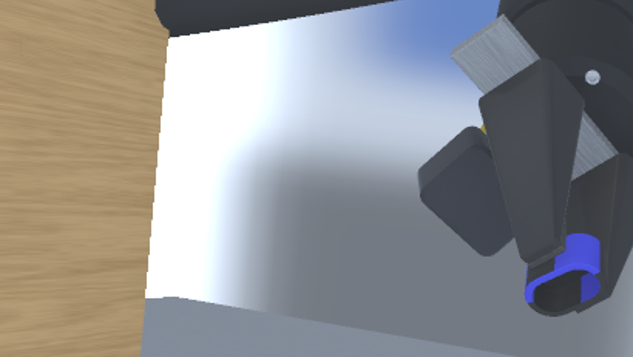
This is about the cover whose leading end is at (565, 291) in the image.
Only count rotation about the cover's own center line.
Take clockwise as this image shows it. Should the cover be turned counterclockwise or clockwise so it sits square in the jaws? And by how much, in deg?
Counterclockwise, 5°
